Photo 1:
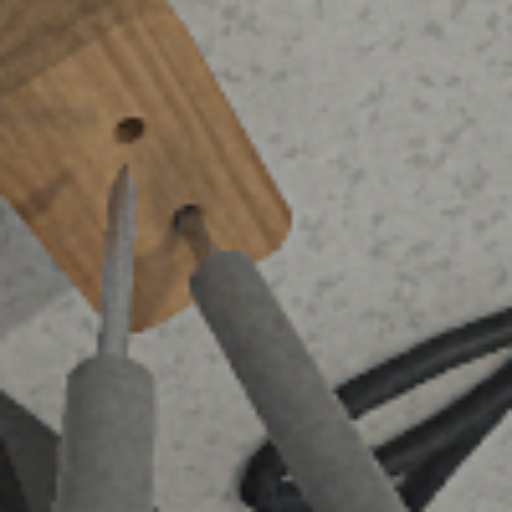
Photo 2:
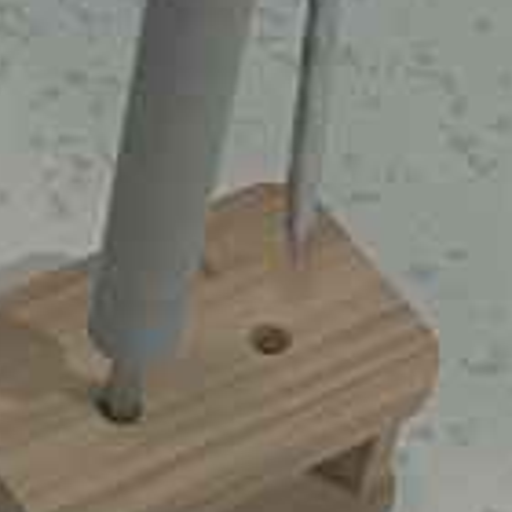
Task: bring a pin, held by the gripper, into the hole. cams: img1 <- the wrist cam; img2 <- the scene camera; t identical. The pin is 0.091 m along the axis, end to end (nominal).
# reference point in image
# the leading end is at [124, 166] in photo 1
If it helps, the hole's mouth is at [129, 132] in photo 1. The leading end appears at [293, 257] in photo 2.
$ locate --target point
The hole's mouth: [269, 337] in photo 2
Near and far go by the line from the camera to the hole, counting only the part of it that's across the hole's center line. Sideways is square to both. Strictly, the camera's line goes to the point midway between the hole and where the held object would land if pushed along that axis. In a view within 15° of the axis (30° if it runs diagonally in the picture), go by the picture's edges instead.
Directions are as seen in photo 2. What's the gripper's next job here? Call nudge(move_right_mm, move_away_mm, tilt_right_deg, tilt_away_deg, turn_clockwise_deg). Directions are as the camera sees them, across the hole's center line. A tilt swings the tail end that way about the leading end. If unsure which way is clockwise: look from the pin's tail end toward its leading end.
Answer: nudge(-0.3, -3.7, 7, -20, 0)
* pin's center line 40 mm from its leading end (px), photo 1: [108, 425]
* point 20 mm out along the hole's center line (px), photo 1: [189, 234]
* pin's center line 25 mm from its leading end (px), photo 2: [321, 19]
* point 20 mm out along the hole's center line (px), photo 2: [303, 205]
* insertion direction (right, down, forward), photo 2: [-0.04, 0.62, 0.78]
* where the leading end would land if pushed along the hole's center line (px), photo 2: [280, 308]
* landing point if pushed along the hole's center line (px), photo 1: [102, 127]
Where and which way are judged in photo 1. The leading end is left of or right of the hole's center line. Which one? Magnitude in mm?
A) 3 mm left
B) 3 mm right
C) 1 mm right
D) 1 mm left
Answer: A
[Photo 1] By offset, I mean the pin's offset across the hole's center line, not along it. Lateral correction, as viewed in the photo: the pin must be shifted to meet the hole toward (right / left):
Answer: Right
